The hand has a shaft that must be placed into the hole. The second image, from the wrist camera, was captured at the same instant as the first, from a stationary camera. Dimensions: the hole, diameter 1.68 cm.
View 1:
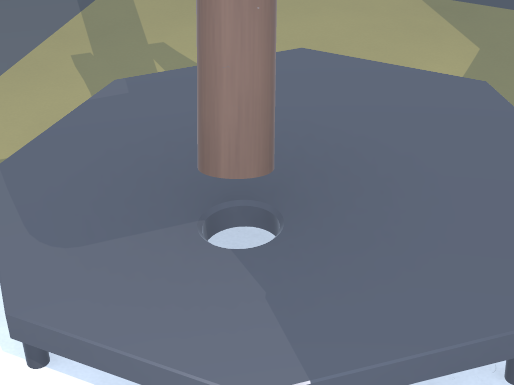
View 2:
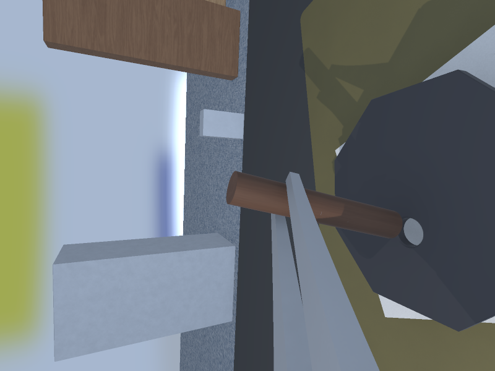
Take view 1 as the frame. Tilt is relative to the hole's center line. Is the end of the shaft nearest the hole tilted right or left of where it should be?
left

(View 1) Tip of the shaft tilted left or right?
Left

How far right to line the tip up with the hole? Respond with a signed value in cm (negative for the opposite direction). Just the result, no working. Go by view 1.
+0.02

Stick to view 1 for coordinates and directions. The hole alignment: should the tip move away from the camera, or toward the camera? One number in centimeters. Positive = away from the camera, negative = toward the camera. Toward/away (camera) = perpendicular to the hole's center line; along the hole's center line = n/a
-0.59

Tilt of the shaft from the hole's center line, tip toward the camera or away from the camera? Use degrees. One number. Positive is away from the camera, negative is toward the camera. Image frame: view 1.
-14

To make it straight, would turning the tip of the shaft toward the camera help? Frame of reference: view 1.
No
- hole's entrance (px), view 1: x=240, y=223
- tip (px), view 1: x=235, y=167
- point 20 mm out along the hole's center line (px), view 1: x=235, y=143
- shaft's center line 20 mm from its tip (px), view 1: x=236, y=75
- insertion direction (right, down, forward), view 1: [0.05, 0.84, 0.54]
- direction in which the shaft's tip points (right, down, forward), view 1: [-0.01, 0.95, 0.31]
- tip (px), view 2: x=390, y=224
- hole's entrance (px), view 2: x=408, y=232
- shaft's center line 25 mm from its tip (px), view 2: x=355, y=216
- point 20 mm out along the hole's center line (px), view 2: x=383, y=235
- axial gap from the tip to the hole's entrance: 1.05 cm
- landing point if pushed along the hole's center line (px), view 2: x=403, y=223
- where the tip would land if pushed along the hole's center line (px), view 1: x=238, y=208

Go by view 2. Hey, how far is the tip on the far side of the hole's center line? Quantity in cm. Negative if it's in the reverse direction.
+0.19

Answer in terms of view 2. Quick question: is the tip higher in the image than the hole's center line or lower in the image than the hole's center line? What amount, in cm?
higher, 0.56 cm
